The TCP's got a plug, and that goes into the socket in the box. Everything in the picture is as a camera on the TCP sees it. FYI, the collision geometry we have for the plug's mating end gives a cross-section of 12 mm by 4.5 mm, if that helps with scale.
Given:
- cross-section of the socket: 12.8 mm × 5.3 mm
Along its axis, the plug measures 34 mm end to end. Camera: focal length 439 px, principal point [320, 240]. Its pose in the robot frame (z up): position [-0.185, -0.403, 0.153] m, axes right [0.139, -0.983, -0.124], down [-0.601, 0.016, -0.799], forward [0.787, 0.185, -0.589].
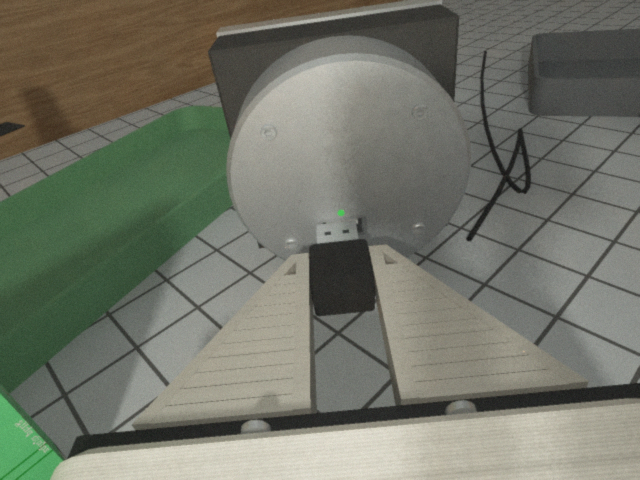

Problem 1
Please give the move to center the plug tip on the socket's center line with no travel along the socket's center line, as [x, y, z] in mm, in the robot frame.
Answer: [0.3, -1.9, -0.1]
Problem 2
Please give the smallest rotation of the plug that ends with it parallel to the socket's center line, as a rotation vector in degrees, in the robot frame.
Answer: [0, -2, 0]
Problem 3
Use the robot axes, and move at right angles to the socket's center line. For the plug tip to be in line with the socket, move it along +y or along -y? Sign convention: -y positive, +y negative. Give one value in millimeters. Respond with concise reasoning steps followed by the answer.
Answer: Move right ≈ 1.9 mm, along [0.17, -0.99, 0.00]
Move farther from the camera ≈ 0.1 mm, along [0.00, 0.00, -1.00]
y: 1.9 × -0.99 + 0.1 × 0.0 = -1.9 mm
Answer: 1.9
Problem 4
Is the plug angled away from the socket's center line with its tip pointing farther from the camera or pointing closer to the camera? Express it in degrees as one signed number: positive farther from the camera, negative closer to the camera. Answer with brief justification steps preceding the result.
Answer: Tip at [336, 228]
30 mm back along its center line: [343, 293]
If it were straight, that would be at [343, 296]
The difference has a component of 3.2 px closer to the camera
At about 2.93 px/mm, that's 3.2 / 2.93 = 1.1 mm
Its rear end leans asin(1.1 / 30) = 2° that way, so its tip points farther from the camera
Answer: 2
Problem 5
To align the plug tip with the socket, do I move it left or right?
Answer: Right
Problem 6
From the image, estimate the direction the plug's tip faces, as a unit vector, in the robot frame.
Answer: [0.98, 0.17, -0.04]
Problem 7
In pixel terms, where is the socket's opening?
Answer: [342, 227]
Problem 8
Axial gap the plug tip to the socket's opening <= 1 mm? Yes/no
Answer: Yes
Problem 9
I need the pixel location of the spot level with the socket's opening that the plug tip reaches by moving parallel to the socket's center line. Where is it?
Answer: [336, 227]
